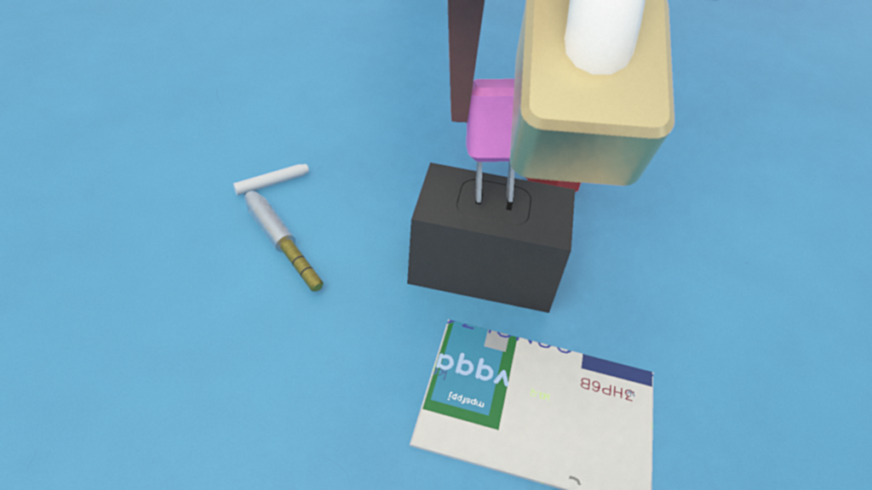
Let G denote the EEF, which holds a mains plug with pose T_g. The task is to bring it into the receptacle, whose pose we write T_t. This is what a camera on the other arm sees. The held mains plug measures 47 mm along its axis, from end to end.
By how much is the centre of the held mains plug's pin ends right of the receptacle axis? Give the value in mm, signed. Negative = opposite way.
-0.4
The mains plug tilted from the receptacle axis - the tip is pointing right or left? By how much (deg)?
Right, 8°
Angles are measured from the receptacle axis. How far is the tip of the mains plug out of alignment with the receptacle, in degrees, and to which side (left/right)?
8 degrees, right
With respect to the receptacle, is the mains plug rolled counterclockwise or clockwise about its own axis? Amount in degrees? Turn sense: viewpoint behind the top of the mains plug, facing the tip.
Counterclockwise, 13°
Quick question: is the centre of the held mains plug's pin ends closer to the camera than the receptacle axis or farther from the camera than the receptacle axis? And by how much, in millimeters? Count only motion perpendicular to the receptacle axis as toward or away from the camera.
Closer, 2.9 mm
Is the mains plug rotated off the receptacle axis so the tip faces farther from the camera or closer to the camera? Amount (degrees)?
Closer, 18°
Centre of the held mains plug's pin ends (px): [493, 199]
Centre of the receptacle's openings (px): [494, 201]
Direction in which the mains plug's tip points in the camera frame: [0.00, 0.89, 0.46]
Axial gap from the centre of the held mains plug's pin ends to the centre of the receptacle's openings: 3.5 mm
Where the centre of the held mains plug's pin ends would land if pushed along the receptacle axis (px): [492, 206]
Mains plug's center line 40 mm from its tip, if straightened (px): [510, 117]
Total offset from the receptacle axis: 3.0 mm
